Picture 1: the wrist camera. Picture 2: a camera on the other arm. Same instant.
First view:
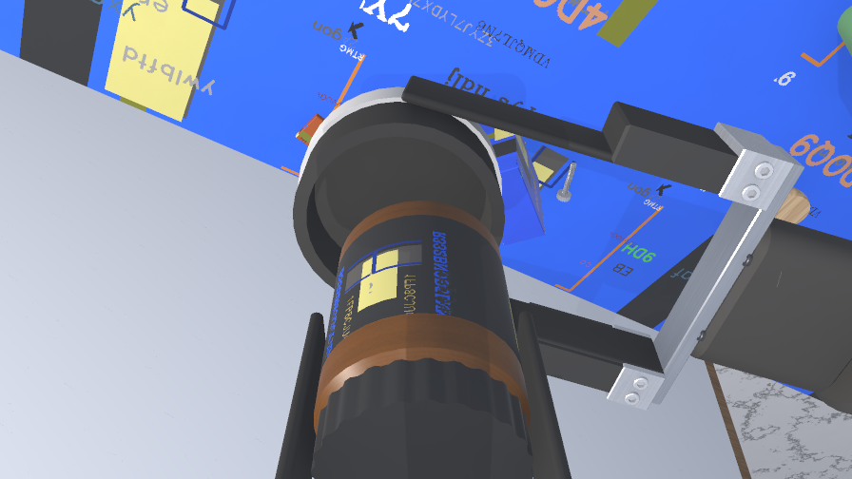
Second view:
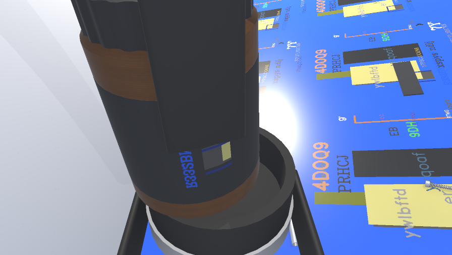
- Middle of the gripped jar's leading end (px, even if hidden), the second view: [196, 168]
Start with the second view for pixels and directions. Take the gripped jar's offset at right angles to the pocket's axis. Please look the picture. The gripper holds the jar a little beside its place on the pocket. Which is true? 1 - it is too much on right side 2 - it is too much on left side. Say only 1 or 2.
2
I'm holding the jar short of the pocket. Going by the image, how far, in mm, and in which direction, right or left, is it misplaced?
10.1 mm, left
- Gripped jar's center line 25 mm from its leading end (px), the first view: [421, 316]
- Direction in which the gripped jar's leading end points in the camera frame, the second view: [0.07, 0.77, 0.64]
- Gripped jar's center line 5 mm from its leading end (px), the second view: [195, 159]
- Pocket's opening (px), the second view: [219, 164]
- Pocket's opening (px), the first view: [399, 223]
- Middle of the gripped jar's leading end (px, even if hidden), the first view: [420, 266]
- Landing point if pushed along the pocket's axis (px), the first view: [420, 254]
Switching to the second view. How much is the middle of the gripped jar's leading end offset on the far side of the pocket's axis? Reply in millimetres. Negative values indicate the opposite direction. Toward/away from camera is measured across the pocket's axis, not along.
-9.4
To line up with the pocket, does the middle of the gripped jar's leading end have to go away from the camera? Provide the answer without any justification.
Yes
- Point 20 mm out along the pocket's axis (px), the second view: [218, 131]
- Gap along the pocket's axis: 7.9 mm
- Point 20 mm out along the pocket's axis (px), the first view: [397, 255]
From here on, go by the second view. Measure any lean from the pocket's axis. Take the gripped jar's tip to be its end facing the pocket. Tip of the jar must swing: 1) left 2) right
1
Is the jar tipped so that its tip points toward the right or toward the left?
Its tip points toward the right.
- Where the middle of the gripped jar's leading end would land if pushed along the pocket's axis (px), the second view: [197, 180]
